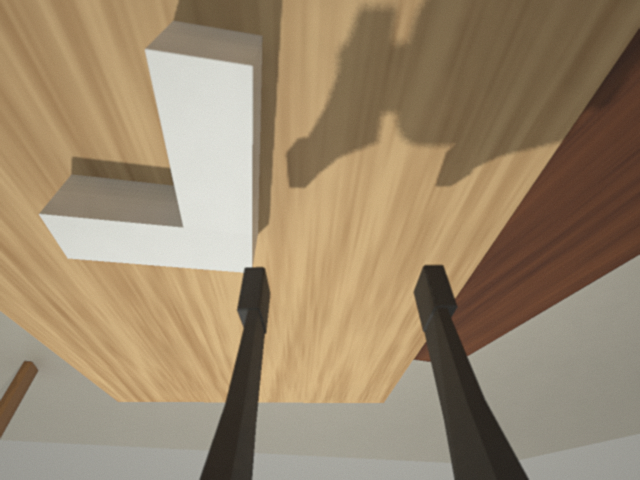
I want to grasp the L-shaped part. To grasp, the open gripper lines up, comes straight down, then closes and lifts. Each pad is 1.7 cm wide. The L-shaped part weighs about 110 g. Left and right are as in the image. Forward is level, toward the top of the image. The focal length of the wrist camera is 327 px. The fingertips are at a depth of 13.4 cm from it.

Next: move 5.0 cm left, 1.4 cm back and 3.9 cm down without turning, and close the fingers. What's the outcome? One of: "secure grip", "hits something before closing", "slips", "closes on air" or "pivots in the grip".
hits something before closing

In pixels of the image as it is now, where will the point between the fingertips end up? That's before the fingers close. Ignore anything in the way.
(241, 234)

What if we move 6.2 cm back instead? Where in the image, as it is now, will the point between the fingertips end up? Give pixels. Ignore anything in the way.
(337, 345)
